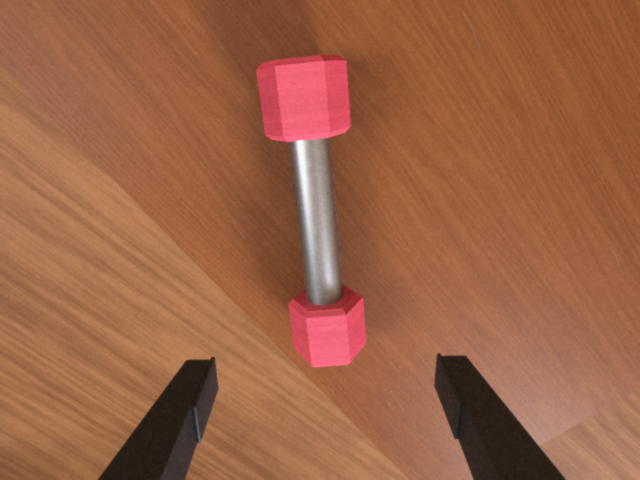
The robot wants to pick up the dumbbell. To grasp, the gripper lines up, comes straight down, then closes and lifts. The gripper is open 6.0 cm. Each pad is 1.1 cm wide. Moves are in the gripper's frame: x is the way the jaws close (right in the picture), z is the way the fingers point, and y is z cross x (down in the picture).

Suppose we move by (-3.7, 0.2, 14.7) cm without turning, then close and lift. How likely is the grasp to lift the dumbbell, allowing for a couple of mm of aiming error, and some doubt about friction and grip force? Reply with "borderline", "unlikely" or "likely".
unlikely
